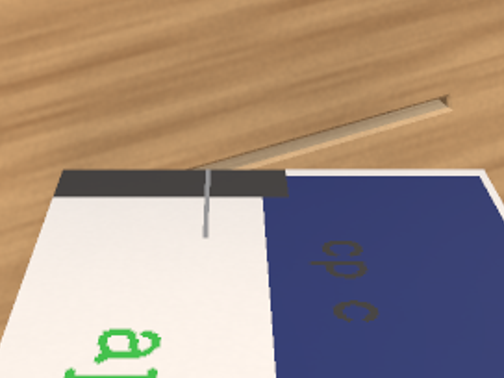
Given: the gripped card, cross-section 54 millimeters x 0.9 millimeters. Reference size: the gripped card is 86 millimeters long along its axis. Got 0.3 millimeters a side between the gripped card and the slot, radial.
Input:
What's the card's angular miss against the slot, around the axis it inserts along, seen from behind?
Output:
11 degrees clockwise
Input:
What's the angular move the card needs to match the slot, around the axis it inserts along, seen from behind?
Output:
11 degrees counterclockwise
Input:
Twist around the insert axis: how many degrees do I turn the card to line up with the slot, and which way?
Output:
11°, counterclockwise
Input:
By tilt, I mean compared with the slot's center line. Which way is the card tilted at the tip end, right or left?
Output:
Right
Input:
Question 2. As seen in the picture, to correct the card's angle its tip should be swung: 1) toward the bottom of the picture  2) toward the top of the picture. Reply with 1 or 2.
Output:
1
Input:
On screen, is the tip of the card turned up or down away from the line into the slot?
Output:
up
